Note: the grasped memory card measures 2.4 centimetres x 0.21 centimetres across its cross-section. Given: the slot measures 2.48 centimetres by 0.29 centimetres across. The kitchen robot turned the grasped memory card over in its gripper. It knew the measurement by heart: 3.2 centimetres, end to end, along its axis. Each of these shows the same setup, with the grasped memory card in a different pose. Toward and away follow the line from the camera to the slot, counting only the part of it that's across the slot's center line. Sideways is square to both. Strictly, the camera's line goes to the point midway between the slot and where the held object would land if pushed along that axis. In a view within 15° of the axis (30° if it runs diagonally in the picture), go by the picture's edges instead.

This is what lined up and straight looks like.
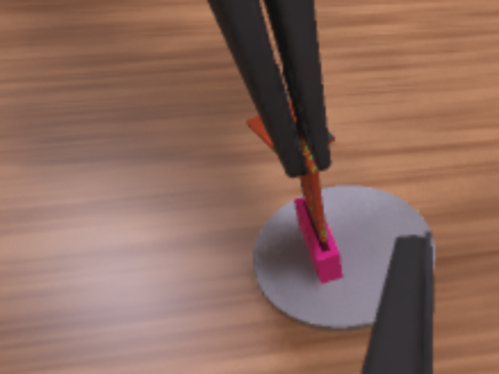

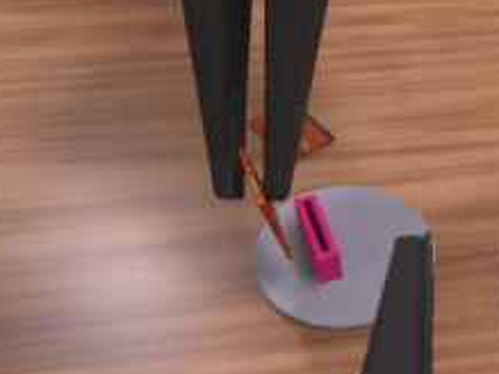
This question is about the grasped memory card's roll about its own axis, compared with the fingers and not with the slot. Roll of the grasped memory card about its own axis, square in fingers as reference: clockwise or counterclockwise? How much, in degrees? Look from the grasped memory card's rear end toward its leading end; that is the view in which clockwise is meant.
counterclockwise, 26.3 degrees
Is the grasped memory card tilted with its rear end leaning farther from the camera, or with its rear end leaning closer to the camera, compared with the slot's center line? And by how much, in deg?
closer, 5.5 degrees
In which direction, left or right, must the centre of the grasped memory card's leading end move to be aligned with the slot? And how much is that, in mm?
right, 12 mm
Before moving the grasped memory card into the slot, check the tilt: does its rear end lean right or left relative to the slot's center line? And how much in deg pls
left, 9.1 degrees
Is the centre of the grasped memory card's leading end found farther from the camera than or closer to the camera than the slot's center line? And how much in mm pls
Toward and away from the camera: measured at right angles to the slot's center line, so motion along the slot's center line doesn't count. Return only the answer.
closer, 2 mm
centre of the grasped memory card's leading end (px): [281, 232]
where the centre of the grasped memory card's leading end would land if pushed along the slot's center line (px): [281, 234]

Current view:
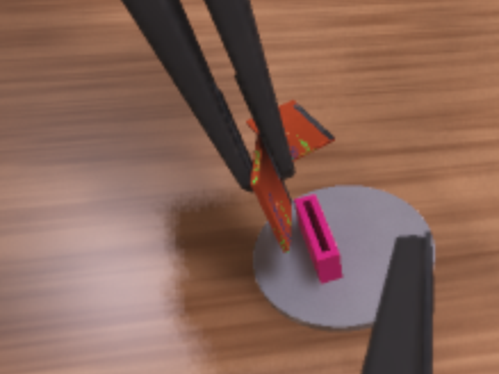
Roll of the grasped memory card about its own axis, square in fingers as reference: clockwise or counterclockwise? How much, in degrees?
clockwise, 16.2 degrees
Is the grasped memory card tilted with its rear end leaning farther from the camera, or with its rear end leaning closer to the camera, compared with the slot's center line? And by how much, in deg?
farther, 4.1 degrees
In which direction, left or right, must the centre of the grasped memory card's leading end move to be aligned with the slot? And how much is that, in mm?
right, 9 mm
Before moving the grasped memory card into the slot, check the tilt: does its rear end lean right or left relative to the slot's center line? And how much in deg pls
left, 9.1 degrees
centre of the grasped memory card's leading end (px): [288, 226]
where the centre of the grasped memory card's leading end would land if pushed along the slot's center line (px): [288, 228]

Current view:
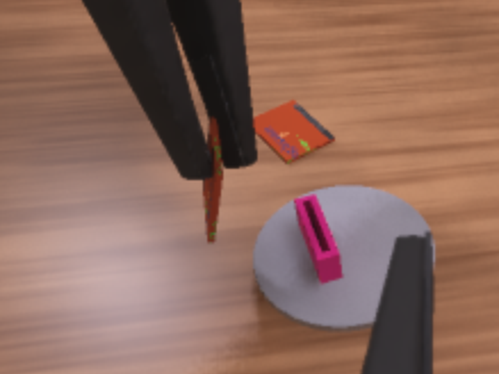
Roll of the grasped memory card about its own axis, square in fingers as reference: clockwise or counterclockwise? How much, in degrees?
clockwise, 25.9 degrees
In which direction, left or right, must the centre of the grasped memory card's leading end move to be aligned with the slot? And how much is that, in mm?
right, 33 mm
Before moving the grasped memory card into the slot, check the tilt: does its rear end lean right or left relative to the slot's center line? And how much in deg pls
right, 15.8 degrees
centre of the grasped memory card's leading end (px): [208, 214]
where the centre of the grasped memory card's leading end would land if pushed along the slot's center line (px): [214, 231]

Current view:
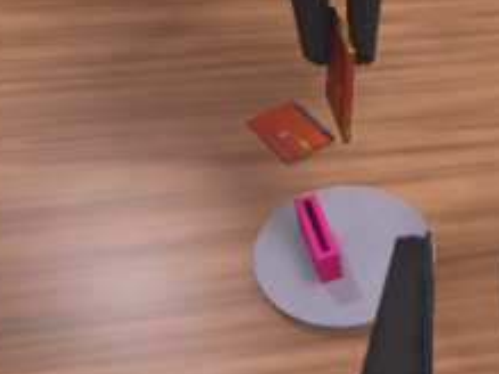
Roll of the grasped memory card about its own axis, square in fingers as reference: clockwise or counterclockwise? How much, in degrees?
counterclockwise, 20.7 degrees
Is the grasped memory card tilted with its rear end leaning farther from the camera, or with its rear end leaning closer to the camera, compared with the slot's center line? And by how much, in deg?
farther, 1.5 degrees
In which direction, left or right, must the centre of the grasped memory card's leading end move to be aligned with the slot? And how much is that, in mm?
left, 11 mm
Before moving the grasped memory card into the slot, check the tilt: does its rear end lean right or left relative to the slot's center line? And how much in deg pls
right, 6.1 degrees
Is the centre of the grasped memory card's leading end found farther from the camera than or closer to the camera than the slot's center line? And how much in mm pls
farther, 11 mm
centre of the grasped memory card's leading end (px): [337, 119]
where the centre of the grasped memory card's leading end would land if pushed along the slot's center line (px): [345, 198]

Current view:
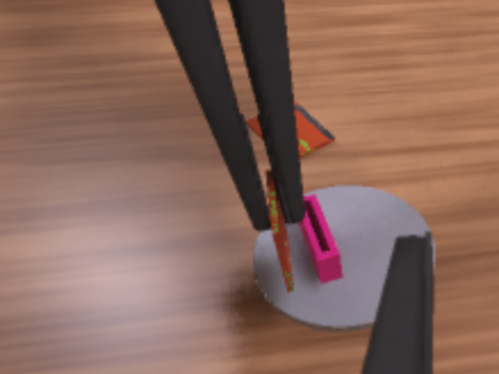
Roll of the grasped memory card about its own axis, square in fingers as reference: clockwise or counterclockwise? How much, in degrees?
clockwise, 8.3 degrees
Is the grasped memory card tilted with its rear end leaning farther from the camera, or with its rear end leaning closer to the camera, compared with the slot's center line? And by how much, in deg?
closer, 3.7 degrees
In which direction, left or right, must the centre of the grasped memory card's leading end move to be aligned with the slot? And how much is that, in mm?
right, 11 mm
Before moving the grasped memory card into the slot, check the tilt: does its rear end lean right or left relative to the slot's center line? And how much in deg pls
left, 0.7 degrees
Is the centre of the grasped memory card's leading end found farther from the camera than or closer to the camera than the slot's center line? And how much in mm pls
closer, 15 mm
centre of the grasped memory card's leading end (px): [287, 261]
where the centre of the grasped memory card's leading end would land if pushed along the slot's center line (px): [288, 264]

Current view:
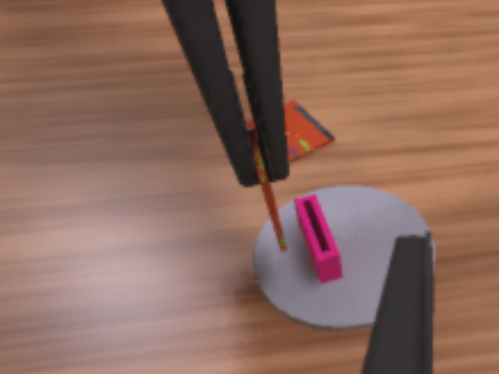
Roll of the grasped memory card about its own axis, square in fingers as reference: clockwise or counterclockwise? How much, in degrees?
clockwise, 4.3 degrees
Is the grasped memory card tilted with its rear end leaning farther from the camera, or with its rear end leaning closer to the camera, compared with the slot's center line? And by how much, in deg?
farther, 1.6 degrees
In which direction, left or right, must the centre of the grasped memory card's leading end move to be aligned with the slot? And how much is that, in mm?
right, 12 mm
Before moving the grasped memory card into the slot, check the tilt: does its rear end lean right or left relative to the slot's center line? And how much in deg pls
left, 2.8 degrees
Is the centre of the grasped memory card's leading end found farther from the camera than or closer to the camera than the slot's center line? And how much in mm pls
closer, 2 mm
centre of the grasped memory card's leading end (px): [278, 226]
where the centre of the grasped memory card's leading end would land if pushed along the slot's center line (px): [280, 236]

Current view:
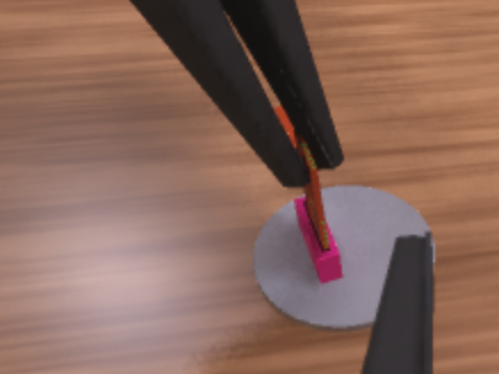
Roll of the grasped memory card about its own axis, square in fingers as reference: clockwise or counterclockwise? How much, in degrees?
clockwise, 20.7 degrees
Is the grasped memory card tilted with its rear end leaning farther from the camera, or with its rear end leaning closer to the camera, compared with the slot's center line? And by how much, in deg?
farther, 9.5 degrees
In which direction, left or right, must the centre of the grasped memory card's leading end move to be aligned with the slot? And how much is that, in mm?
left, 1 mm
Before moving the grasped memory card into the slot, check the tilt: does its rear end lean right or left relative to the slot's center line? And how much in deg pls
left, 0.9 degrees
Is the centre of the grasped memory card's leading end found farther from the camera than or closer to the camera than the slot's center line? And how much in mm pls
closer, 3 mm
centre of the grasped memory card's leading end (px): [318, 227]
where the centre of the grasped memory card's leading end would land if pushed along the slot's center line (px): [319, 232]
